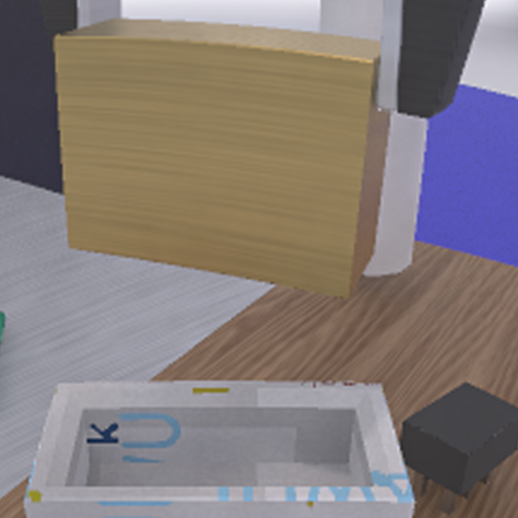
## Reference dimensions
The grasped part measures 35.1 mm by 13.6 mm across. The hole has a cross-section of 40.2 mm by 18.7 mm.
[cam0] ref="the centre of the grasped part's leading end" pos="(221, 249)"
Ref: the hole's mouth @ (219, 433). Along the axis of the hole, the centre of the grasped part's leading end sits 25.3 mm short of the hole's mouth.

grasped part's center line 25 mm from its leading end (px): (226, 49)
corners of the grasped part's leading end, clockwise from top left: (68, 249), (119, 211), (373, 255), (347, 301)
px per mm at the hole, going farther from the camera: 4.3
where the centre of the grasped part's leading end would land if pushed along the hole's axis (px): (221, 417)
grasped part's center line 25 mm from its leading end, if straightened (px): (221, 48)

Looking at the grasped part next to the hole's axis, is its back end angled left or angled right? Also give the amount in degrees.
right, 1°

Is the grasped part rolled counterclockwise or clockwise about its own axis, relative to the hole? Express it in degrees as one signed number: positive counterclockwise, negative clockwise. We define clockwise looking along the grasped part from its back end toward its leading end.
-21

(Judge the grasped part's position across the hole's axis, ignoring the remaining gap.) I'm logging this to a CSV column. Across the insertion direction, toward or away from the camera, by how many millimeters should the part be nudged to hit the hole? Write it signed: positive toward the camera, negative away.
3.7

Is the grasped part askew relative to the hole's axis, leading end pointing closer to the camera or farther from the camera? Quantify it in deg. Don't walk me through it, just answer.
farther, 2°

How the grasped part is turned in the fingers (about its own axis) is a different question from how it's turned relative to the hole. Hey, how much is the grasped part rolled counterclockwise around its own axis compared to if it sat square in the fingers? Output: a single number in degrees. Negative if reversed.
10

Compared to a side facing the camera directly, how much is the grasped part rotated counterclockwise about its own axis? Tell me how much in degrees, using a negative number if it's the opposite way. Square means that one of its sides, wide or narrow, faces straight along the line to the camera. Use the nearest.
-21
